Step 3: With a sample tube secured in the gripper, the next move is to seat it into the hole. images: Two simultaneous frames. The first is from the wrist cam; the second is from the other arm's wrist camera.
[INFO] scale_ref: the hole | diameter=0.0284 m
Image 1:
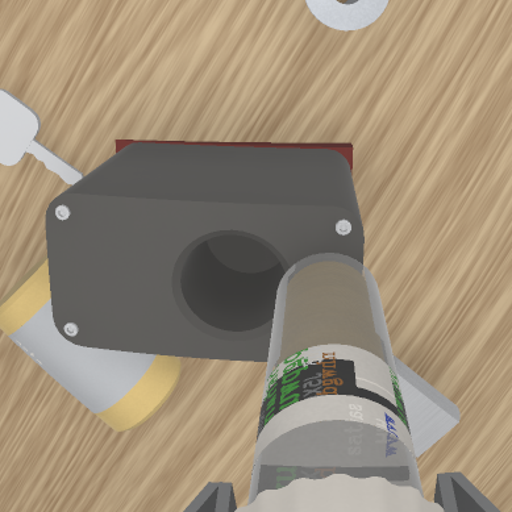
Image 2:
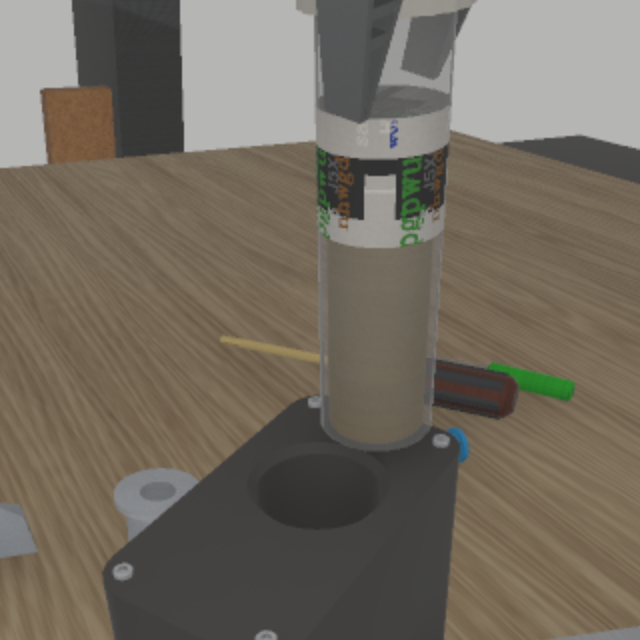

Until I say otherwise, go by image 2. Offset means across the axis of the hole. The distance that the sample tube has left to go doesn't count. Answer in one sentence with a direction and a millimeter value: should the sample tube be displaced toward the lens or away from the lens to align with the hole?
It should be displaced 21.1 mm toward the lens.

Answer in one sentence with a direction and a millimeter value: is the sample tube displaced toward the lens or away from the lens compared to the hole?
It is displaced 21.1 mm away from the lens.

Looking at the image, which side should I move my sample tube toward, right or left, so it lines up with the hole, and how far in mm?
Left, 13.4 mm

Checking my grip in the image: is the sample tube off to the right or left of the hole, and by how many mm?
Right, 13.4 mm
